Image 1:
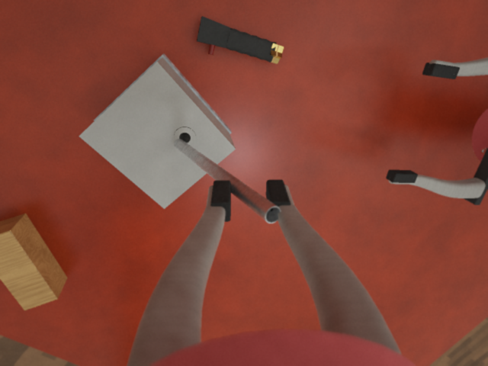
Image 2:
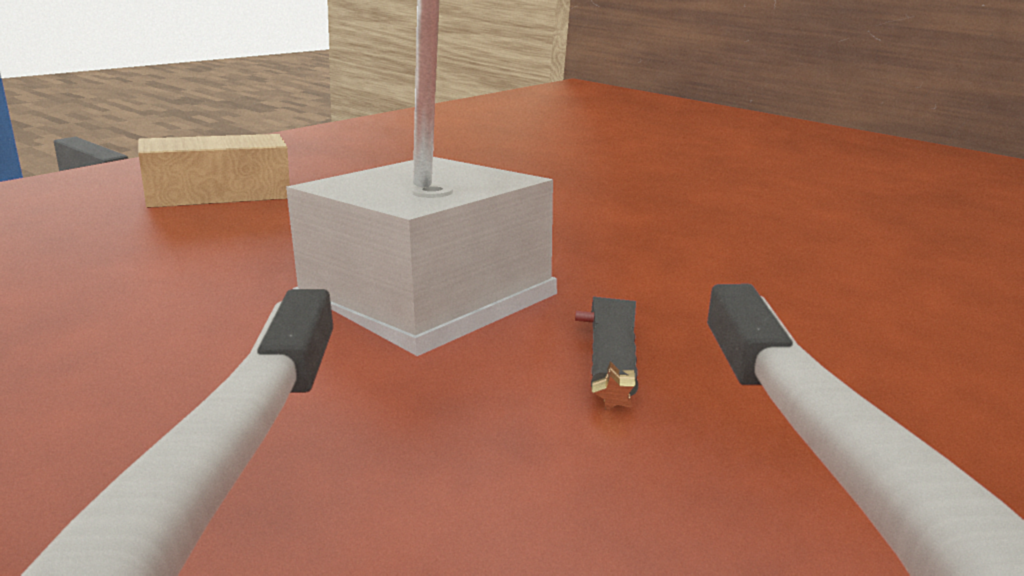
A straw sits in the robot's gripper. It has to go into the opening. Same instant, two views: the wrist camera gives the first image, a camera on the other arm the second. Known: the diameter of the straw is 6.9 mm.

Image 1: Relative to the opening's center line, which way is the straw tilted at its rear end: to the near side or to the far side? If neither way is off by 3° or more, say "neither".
near side
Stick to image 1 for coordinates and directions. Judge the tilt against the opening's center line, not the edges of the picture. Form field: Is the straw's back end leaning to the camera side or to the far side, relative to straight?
The back end leans 6° to the camera side.
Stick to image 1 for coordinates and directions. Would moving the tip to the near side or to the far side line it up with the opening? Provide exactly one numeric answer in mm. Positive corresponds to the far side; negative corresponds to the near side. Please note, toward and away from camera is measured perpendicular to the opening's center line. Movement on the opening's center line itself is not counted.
-4
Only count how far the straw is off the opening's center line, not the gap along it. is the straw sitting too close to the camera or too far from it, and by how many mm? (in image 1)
too far from the camera, 4 mm
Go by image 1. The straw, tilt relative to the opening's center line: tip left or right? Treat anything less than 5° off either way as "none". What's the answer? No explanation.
left
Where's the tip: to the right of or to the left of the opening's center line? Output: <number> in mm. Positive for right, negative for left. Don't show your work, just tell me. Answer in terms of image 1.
-3
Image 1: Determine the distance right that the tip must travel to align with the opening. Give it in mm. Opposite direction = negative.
3
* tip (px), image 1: (179, 143)
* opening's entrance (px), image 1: (184, 137)
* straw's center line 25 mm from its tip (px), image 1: (191, 153)
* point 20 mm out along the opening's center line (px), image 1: (184, 147)
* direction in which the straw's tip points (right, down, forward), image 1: [-0.47, -0.33, 0.82]
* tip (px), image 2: (422, 182)
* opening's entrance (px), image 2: (432, 188)
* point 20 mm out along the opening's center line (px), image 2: (430, 133)
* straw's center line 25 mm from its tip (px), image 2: (424, 120)
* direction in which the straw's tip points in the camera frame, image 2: [-0.10, 0.76, 0.64]
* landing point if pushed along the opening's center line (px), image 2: (422, 186)
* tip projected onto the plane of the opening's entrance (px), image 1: (179, 143)
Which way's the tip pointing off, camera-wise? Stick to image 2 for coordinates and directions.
Away from the camera.
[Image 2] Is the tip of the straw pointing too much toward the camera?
No
